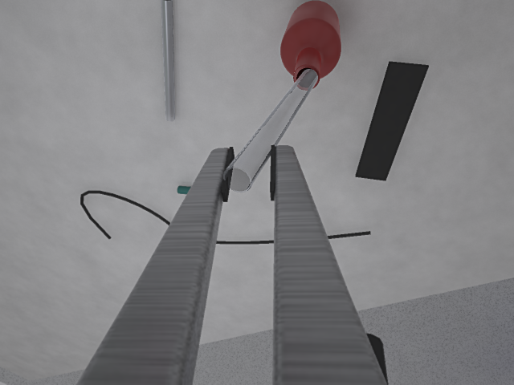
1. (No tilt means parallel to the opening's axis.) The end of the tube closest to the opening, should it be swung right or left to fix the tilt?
It should be swung left.
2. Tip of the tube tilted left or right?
Right
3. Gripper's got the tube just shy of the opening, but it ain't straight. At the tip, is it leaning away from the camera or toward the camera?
Away
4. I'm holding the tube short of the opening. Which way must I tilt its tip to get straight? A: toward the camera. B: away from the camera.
A
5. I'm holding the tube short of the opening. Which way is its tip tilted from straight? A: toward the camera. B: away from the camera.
B
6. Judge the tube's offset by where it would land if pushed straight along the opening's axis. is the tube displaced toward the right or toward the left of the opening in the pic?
toward the right
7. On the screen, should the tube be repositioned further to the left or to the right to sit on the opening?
It should be repositioned further to the left.
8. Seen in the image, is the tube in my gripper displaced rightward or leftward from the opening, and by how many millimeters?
Rightward, 2 mm
